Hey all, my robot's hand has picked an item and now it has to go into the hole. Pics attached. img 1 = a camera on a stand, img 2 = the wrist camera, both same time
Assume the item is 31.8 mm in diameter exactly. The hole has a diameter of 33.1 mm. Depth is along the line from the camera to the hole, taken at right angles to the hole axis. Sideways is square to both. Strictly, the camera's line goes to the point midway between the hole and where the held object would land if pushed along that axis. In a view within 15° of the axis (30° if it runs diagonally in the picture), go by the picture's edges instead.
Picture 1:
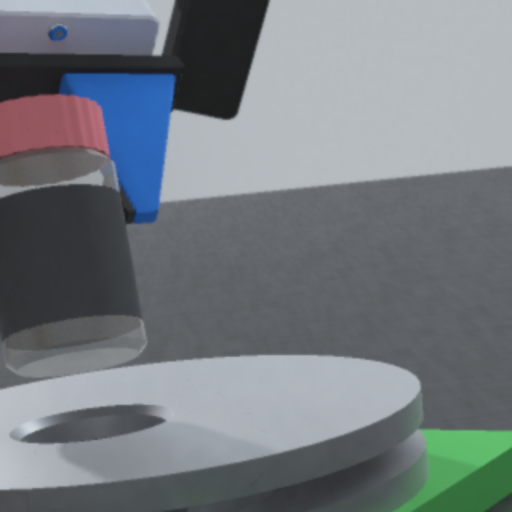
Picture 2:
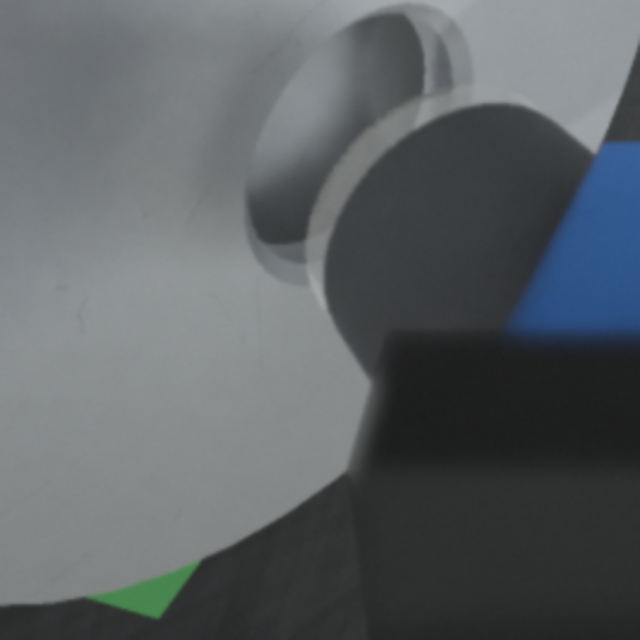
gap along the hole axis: 13.8 mm
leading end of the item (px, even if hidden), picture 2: (434, 204)
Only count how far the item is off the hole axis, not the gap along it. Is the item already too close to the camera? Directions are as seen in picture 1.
No
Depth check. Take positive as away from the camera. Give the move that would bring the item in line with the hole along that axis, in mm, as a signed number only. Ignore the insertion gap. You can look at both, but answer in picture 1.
-2.7
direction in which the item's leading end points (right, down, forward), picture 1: [0.20, 0.97, -0.12]
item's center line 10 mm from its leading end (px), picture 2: (475, 249)
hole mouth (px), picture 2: (371, 144)
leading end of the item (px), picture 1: (78, 362)
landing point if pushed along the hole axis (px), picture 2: (352, 156)
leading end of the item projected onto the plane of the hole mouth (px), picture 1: (87, 421)
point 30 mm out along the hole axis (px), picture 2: (560, 252)
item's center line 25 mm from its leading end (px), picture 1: (60, 257)
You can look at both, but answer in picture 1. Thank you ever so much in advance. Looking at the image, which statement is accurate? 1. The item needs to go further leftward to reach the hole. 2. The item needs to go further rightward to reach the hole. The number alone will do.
2
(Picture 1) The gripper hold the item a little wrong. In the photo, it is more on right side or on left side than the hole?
Left side
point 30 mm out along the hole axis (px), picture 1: (74, 294)
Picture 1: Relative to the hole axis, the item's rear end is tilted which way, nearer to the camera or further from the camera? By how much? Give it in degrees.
20 deg further
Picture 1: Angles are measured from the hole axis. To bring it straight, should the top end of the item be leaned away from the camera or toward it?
Lean it 20 degrees toward the camera.
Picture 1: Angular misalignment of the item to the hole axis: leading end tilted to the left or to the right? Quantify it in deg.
2 deg right
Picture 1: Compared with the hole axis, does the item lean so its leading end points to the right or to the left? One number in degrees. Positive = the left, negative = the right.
-2
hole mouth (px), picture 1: (92, 423)
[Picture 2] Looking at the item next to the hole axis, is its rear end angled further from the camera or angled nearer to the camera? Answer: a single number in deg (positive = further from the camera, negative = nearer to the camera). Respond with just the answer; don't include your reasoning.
-17
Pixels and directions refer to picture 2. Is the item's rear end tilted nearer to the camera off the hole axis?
yes
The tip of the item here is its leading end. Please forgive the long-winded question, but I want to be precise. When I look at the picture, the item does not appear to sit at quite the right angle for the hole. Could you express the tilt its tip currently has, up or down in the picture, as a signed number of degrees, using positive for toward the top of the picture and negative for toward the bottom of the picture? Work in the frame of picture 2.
+11°
